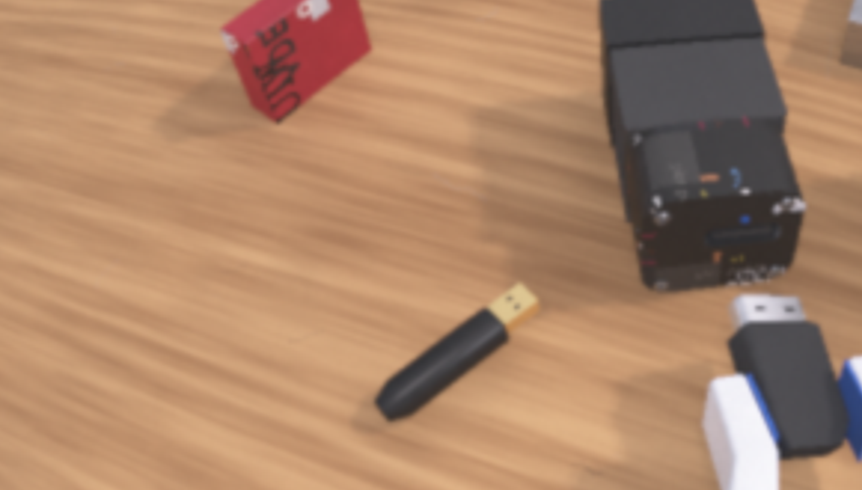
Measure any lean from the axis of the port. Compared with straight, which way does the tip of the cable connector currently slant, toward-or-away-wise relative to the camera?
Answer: Toward the camera
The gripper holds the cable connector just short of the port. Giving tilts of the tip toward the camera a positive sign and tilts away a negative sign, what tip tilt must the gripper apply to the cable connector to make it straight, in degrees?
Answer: -7°
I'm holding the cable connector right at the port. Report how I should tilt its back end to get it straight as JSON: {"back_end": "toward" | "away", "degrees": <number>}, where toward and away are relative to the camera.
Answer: {"back_end": "toward", "degrees": 7}
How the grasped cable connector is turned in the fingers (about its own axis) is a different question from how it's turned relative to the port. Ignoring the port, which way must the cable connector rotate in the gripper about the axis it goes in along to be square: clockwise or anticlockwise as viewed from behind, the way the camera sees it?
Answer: anticlockwise
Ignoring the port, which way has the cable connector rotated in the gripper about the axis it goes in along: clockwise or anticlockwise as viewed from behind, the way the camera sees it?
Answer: clockwise
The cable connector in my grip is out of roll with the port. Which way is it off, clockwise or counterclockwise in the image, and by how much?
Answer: Clockwise, by 23°.
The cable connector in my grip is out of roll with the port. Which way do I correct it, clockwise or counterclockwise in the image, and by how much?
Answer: Counterclockwise, by 23°.
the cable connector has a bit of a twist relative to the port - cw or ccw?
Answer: cw
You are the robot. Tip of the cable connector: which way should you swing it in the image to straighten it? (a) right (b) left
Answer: a
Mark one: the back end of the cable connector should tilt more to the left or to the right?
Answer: left
